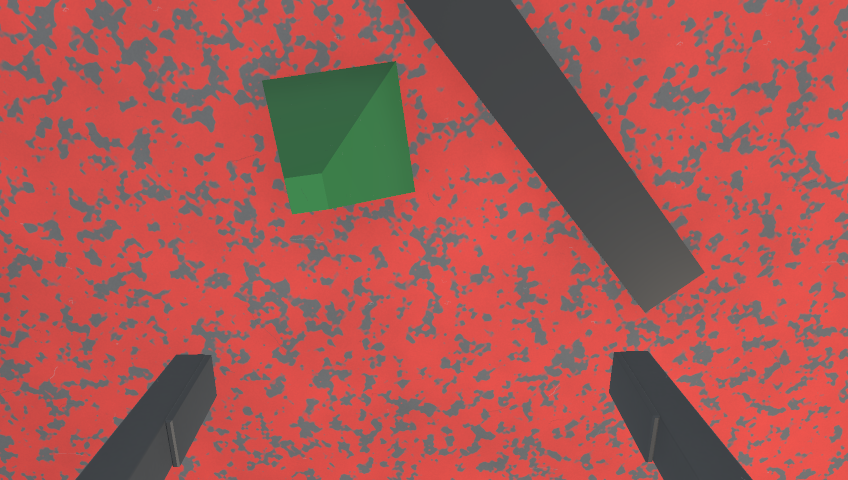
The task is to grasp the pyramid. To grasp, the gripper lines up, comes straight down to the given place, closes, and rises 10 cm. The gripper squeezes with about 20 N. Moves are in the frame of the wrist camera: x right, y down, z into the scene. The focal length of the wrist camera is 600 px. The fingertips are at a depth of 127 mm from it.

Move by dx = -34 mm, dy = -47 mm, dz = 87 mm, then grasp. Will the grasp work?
Yes
